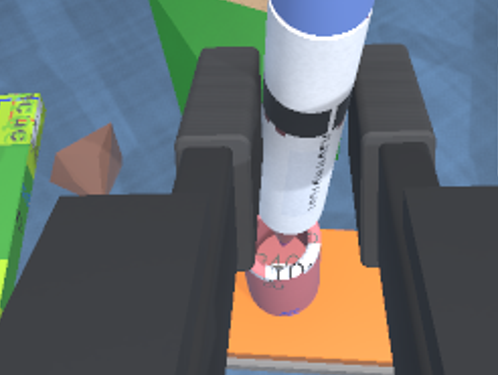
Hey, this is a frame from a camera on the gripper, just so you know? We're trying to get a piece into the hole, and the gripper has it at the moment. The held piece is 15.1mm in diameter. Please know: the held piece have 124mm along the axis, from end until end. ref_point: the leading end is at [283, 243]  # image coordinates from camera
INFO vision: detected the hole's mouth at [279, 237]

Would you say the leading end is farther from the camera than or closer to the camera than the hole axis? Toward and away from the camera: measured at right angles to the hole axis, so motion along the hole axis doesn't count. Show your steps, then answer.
Leading end at [283, 243], hole at [279, 237]
Gap along the axis ≈ 17.7 mm
Pushed straight in, it lands at [285, 264]
Its miss has a component of 27.7 px closer to the camera
Scale that way ≈ 3.68 px/mm
Offset = 27.7 / 3.68 = 7.5 mm
=> closer
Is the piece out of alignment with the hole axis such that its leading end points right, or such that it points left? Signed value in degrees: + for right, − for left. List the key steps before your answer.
Leading end at [283, 243]
50 mm back along its center line: [295, 165]
If it were straight, that would be at [276, 164]
The difference has a component of 19.0 px right
At about 4.94 px/mm, that's 19.0 / 4.94 = 3.8 mm
Its tail end leans asin(3.8 / 50) = 4° that way, so its leading end points left
=> -4
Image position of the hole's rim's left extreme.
[250, 240]
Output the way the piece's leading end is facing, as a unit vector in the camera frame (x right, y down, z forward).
[-0.09, 0.57, 0.81]
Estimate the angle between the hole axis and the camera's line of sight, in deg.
18
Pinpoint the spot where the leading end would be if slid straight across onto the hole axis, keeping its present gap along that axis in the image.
[277, 215]
